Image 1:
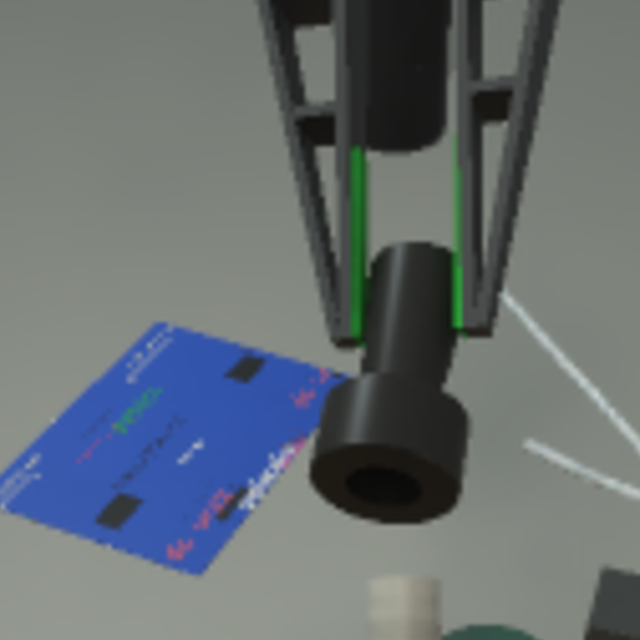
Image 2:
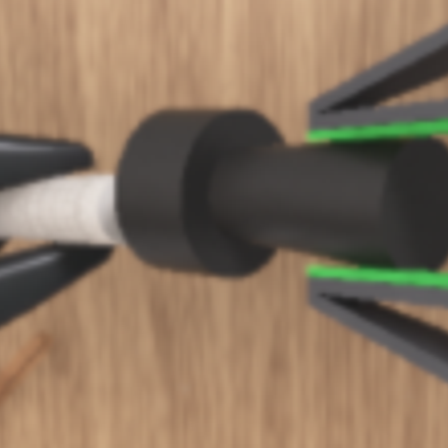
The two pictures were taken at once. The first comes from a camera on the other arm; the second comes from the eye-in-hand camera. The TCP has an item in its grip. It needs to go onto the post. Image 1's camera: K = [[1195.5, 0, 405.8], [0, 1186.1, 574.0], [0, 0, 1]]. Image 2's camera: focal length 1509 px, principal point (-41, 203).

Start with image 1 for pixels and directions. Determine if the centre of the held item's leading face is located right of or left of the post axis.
Left
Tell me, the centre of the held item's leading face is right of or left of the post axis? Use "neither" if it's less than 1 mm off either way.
Left
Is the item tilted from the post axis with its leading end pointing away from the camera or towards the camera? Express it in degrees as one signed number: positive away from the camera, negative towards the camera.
-19
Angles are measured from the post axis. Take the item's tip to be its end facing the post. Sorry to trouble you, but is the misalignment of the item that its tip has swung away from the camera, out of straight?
No
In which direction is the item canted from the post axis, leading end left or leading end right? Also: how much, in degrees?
9° left
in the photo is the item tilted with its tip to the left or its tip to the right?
left
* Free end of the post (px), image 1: (404, 580)
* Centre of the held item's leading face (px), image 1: (383, 487)
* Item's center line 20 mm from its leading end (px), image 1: (408, 350)
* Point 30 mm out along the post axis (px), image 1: (403, 329)
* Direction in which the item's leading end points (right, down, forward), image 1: [-0.14, 0.88, -0.45]
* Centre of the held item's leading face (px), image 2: (170, 189)
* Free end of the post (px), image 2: (129, 210)
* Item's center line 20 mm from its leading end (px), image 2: (320, 199)
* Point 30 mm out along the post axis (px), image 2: (260, 211)
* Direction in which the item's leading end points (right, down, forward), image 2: [-0.62, -0.06, 0.78]
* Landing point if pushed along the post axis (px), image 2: (127, 189)
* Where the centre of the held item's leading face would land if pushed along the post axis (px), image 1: (384, 581)
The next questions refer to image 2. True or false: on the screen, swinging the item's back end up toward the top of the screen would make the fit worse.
False
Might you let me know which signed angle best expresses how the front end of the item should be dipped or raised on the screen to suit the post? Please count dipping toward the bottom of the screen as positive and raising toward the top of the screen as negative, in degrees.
+3°
